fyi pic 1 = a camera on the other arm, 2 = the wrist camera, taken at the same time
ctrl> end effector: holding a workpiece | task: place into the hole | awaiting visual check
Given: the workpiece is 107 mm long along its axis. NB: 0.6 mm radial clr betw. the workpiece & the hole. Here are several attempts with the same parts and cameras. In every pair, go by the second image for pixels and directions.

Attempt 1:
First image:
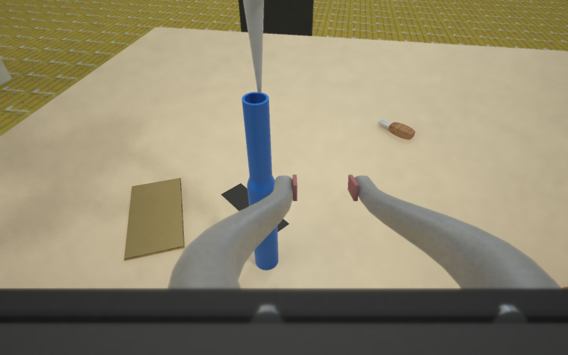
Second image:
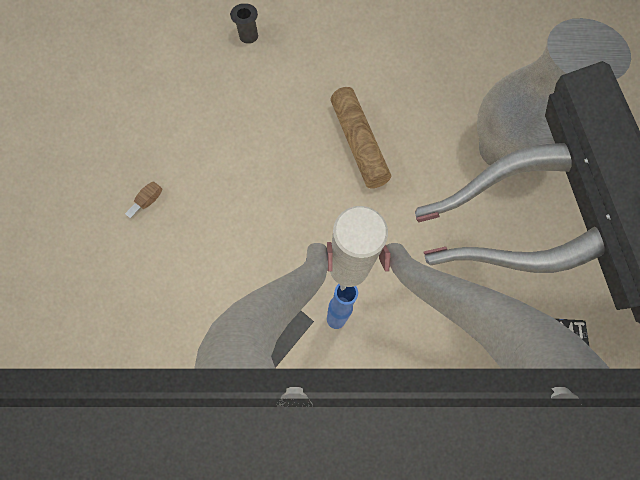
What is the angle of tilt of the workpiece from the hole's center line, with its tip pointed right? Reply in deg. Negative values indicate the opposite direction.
0
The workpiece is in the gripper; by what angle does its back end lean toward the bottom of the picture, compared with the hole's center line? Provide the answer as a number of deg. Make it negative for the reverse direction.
0
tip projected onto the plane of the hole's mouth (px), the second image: [342, 289]

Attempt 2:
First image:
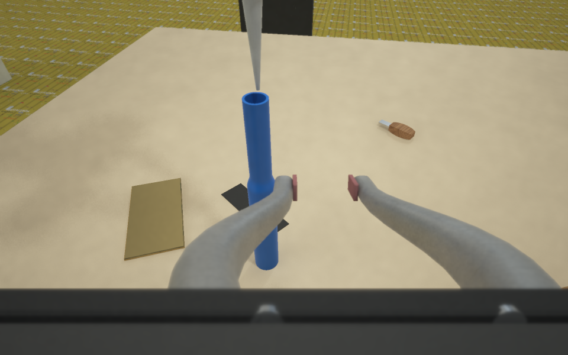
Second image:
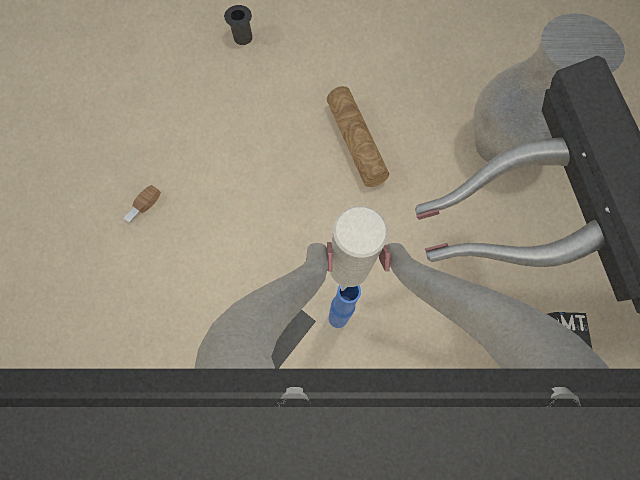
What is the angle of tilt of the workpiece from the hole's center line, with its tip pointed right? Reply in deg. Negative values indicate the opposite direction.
0
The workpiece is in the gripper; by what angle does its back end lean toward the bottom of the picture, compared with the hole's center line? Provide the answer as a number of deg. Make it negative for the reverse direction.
0
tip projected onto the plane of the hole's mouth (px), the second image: [342, 290]

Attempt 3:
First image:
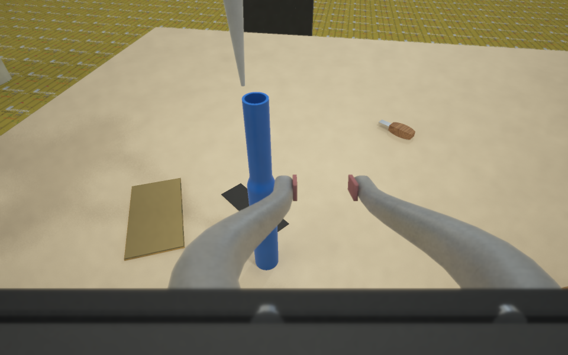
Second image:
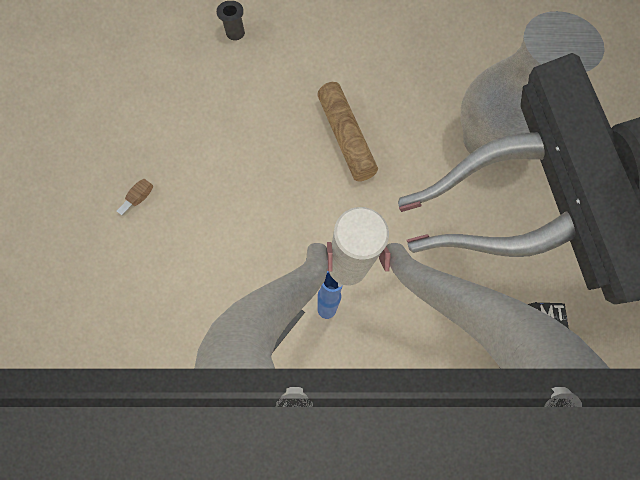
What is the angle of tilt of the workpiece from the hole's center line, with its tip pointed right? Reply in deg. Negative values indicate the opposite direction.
-1
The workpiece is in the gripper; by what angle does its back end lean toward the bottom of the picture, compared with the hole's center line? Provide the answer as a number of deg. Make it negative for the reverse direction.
1
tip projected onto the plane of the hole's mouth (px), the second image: [338, 288]

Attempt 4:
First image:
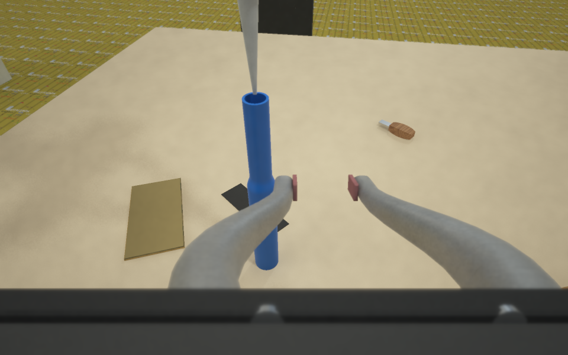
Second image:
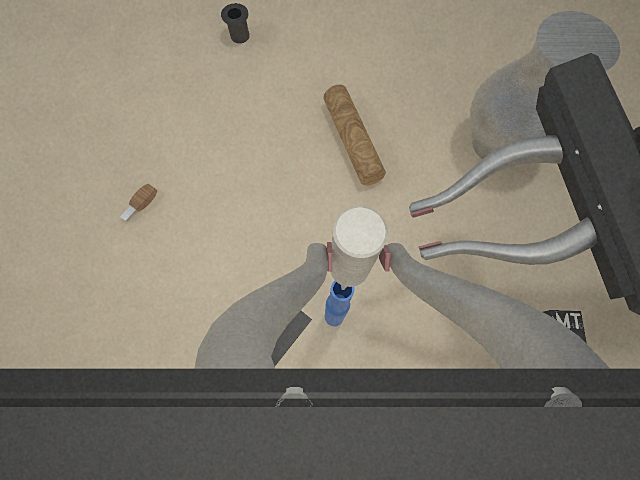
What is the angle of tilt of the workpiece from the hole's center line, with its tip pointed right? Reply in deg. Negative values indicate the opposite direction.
0
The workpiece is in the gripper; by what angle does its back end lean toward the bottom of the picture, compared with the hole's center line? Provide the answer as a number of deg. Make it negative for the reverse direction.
0
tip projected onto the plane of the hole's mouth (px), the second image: [342, 289]
